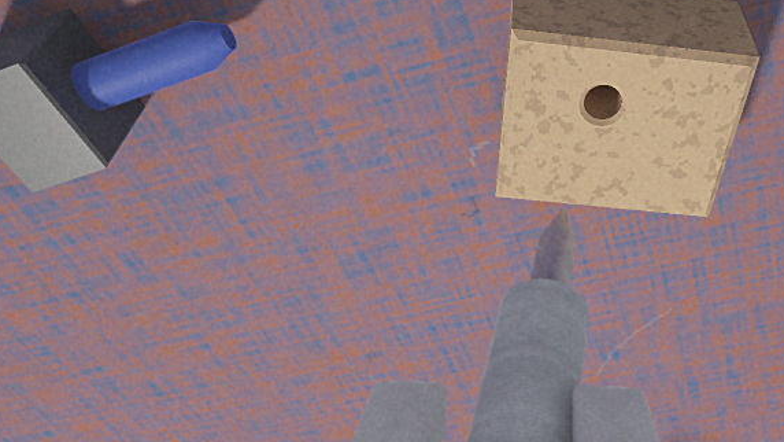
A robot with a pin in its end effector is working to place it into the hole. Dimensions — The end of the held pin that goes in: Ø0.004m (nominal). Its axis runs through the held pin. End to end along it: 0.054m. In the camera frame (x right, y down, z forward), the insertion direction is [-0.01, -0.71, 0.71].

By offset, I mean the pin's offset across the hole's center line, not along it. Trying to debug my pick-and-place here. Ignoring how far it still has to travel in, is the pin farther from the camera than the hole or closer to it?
Closer
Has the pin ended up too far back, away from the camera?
No
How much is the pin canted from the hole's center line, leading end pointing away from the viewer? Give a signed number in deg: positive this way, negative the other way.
2
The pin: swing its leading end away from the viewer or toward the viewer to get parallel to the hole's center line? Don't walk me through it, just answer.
Toward
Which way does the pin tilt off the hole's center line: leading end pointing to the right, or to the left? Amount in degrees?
7° right
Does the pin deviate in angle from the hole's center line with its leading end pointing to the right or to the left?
Right
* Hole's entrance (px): (603, 104)
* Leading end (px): (563, 210)
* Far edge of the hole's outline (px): (604, 121)
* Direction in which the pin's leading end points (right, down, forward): [0.12, -0.69, 0.72]
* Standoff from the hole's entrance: 26 mm
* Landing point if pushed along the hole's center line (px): (558, 89)
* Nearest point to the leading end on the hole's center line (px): (616, 226)
